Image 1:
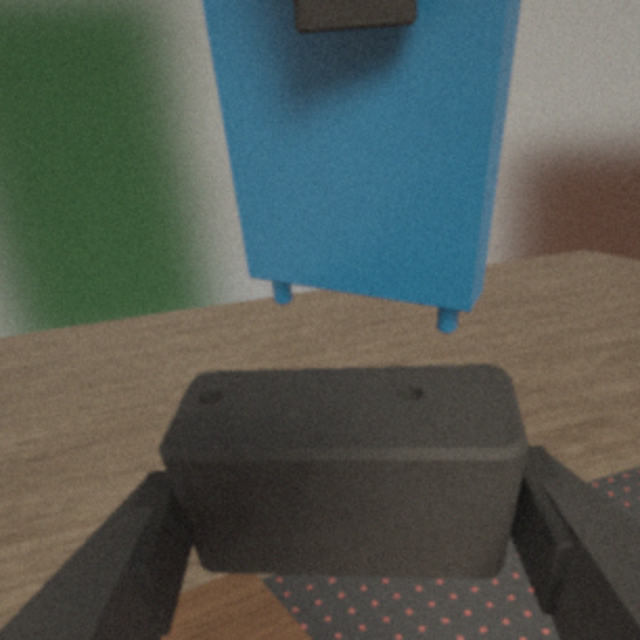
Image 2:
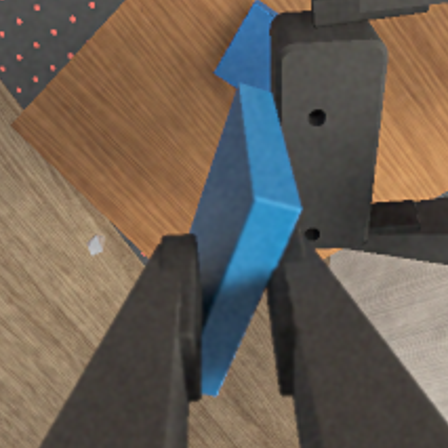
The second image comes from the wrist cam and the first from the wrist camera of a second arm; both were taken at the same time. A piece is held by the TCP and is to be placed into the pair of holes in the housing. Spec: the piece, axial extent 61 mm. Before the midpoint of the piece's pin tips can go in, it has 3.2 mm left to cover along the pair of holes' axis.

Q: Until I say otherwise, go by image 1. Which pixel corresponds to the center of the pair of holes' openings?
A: x=307, y=395
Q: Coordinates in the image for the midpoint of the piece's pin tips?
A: x=360, y=314
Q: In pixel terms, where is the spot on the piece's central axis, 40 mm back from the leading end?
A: x=354, y=82
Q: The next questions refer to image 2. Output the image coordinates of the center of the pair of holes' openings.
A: x=314, y=180
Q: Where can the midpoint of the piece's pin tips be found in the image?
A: x=224, y=161
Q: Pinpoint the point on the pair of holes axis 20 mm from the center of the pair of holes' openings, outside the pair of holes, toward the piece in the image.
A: x=323, y=218
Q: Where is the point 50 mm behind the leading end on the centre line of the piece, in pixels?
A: x=230, y=273
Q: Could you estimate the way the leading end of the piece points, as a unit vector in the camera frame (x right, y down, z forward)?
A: [-0.03, -0.59, 0.81]
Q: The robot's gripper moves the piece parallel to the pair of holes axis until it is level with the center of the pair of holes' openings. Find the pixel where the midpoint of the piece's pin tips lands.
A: x=224, y=156
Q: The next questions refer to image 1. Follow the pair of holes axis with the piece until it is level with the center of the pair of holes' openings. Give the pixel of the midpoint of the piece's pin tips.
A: x=361, y=328
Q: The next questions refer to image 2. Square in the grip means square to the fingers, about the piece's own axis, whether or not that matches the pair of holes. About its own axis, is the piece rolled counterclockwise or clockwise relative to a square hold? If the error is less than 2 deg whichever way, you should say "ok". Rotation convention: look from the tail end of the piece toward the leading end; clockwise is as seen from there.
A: clockwise
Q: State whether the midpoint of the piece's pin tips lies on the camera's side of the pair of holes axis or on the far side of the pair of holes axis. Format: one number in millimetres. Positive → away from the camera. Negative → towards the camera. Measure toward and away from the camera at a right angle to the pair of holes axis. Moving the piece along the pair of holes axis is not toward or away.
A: -11
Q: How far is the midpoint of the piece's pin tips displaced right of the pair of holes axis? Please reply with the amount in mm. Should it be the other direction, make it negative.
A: -24
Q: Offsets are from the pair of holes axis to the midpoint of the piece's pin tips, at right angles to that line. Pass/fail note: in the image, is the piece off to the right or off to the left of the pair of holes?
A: Off to the left
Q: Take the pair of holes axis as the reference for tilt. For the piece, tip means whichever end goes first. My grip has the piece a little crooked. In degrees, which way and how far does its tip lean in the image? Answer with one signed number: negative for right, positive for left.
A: 2°
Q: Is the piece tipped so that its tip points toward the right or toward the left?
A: Its tip points toward the left.
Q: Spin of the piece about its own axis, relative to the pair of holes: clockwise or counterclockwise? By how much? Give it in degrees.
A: clockwise, 21 deg
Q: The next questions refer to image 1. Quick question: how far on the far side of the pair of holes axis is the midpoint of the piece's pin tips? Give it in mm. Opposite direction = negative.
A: +24
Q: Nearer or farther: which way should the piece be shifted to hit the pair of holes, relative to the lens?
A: Nearer
